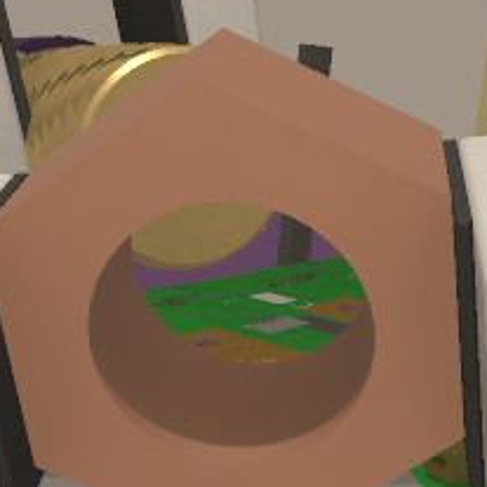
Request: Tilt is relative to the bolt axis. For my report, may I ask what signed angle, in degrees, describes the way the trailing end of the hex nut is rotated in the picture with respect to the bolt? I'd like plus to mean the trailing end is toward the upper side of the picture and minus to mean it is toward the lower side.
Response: -20°
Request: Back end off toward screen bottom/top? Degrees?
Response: Toward screen bottom, 20°
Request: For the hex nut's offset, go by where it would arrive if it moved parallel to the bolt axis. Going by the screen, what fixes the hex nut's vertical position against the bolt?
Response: Bring it higher
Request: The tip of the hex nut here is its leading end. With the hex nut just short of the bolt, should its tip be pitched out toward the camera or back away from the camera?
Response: Out toward the camera
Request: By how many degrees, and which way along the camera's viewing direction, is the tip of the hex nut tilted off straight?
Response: 23° away from the camera
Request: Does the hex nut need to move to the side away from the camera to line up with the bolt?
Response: No
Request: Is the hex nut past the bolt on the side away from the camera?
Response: Yes
